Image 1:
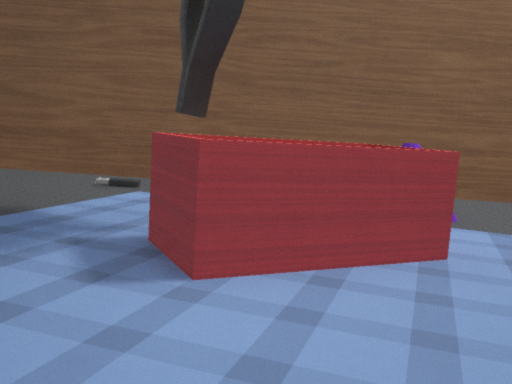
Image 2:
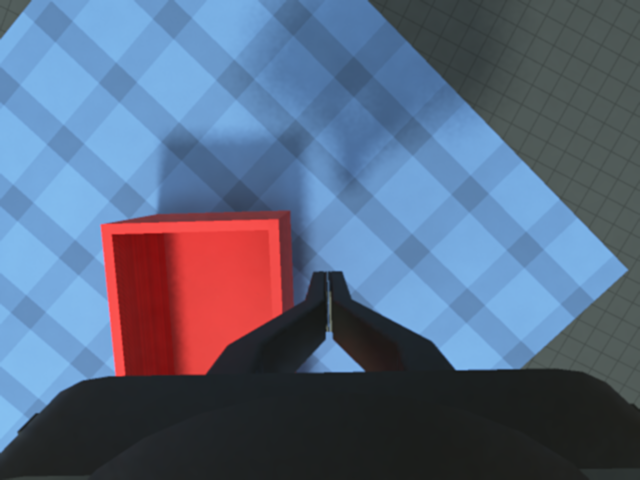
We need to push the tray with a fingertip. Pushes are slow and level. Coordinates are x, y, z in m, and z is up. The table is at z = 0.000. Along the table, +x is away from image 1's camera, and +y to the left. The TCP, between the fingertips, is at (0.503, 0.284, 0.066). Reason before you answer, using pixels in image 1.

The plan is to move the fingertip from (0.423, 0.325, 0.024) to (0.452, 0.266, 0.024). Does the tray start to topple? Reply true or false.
Center of mass: (300, 207)
Path: (60, 206) to (210, 205)
The push is 0.024 m up, and the edge of the base is 0.069 m past the center of mass.
Tipping takes table friction over about 2.9, and most tables have less.
Answer: false
